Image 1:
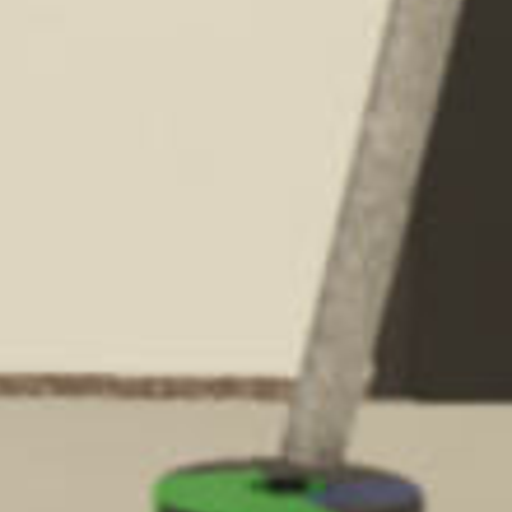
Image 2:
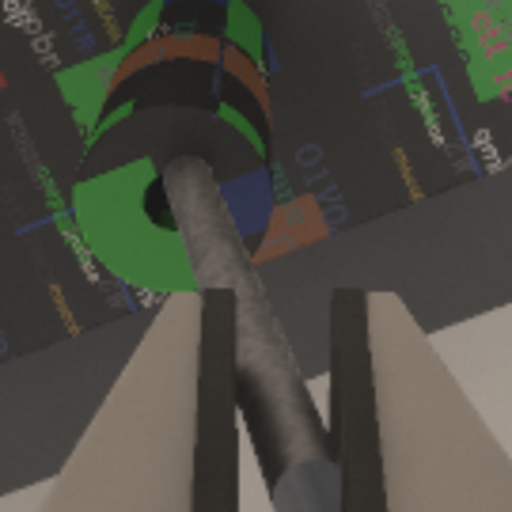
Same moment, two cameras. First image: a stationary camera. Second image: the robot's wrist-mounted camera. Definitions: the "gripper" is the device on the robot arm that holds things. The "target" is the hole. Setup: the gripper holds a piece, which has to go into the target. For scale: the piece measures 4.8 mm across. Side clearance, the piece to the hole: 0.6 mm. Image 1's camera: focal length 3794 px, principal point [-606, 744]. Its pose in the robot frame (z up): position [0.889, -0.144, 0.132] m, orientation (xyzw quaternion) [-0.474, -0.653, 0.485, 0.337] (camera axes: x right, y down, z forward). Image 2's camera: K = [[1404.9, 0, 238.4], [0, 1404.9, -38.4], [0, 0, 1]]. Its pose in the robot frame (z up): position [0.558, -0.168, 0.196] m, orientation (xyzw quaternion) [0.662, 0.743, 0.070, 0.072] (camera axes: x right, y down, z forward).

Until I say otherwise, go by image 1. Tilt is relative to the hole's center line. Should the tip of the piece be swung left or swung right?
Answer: It should be swung right.
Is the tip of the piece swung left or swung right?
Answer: It's swung left.
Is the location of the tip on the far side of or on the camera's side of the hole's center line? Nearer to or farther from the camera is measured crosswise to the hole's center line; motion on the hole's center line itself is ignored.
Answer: far side
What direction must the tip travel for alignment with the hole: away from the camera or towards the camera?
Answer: towards
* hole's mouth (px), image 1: [288, 486]
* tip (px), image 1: [310, 458]
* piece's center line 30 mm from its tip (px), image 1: [410, 59]
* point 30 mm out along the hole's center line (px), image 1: [309, 77]
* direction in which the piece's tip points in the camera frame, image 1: [-0.16, 0.93, 0.33]
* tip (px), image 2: [187, 178]
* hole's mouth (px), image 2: [173, 201]
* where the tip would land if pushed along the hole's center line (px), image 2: [188, 173]
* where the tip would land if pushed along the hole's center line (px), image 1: [309, 477]
